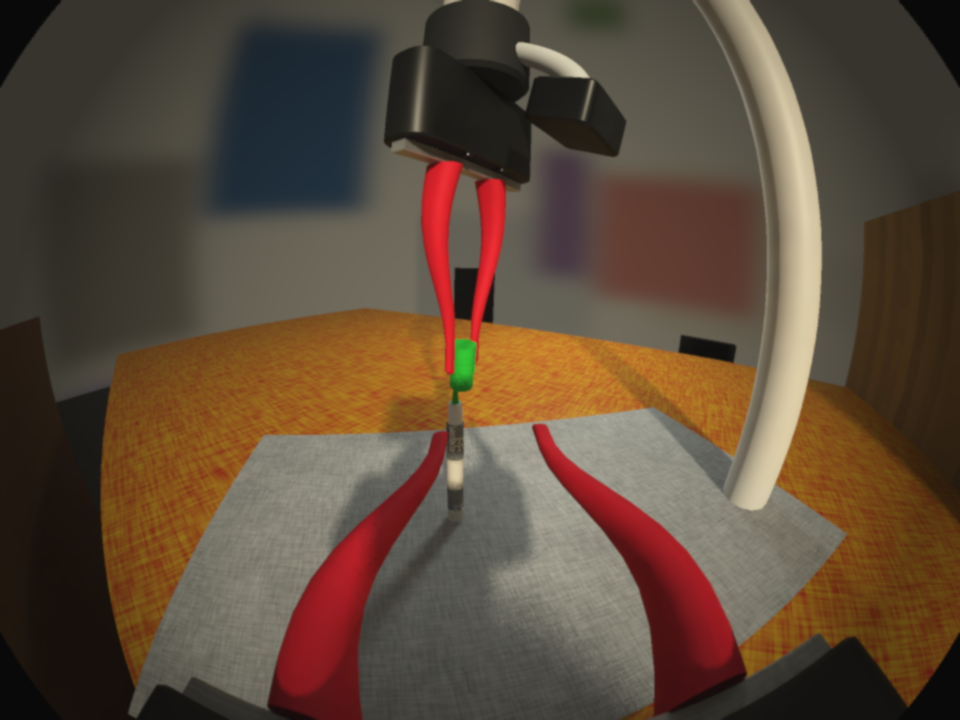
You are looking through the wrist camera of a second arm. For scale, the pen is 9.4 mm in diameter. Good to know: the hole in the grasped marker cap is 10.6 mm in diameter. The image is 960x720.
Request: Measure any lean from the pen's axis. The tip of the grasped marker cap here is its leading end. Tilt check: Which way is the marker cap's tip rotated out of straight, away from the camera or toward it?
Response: The tip is rotated 12° away from the camera.
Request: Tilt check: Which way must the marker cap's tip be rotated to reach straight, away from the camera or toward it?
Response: The tip must be rotated 12° toward the camera.
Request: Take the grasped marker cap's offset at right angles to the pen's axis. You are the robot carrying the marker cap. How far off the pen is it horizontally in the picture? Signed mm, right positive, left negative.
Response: +3.5 mm
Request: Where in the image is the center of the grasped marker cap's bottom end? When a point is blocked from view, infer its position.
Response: [461, 386]
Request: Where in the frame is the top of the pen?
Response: [455, 389]
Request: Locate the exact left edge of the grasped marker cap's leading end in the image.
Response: [449, 385]
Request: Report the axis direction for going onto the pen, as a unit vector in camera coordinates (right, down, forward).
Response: [-0.03, 0.96, 0.27]
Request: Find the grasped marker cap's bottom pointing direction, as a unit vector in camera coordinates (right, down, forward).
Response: [-0.07, 0.89, 0.46]
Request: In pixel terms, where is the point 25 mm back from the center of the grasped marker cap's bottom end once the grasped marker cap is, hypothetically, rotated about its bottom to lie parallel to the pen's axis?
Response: [461, 346]
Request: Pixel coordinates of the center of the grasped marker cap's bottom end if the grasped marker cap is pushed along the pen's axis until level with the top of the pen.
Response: [461, 388]
